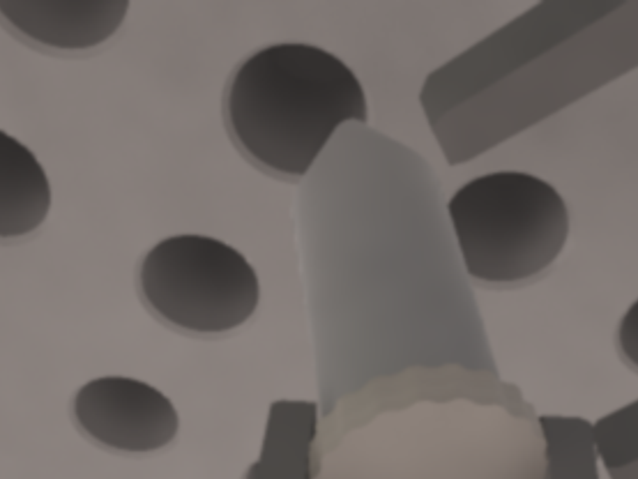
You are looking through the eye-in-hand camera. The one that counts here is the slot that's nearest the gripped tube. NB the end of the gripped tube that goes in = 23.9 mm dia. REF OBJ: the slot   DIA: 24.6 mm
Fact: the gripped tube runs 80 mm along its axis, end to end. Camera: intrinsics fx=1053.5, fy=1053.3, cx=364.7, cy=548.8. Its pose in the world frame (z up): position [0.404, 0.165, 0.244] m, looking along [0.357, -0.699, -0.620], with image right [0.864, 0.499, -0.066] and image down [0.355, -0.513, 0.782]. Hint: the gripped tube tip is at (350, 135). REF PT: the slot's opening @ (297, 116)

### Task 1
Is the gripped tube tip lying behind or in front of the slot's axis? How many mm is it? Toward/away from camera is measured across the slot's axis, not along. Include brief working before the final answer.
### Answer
Tip at (350, 135), slot at (297, 116)
Gap along the axis ≈ 10.0 mm
Pushed straight in, it lands at (355, 104)
Its miss has a component of 23.2 px toward the viewer
Scale that way ≈ 5.34 px/mm
Offset = 23.2 / 5.34 = 4.3 mm
Answer: in front, 4.3 mm

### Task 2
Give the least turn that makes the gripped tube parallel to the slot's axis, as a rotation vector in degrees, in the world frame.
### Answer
[5, -10, 0]

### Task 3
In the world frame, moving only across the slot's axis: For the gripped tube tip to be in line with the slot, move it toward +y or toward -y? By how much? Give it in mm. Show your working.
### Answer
Move to the right ≈ -9.6 mm, along [0.94, 0.33, 0.00]
Move away from the viewer ≈ 4.3 mm, along [0.33, -0.94, 0.00]
y: -9.6 × 0.33 + 4.3 × -0.94 = -7.2 mm
Answer: -y, 7.2 mm

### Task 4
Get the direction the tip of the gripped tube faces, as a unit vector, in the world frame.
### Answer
[-0.17, -0.09, -0.98]

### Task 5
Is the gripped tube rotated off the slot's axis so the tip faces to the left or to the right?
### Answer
left

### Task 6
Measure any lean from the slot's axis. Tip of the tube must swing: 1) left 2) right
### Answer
2

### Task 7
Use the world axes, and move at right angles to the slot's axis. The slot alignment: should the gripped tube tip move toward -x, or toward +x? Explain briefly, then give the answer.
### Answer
Move to the right ≈ -9.6 mm, along [0.94, 0.33, 0.00]
Move away from the viewer ≈ 4.3 mm, along [0.33, -0.94, 0.00]
x: -9.6 × 0.94 + 4.3 × 0.33 = -7.6 mm
Answer: -x

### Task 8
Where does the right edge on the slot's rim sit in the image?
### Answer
(365, 130)

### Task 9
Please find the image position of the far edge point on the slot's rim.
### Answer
(288, 176)

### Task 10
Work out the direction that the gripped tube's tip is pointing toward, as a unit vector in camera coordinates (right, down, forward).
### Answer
[-0.13, -0.78, 0.61]

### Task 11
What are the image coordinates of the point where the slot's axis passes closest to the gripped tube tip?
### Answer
(291, 147)

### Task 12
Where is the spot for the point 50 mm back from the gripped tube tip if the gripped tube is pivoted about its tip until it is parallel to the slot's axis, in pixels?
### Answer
(324, 328)
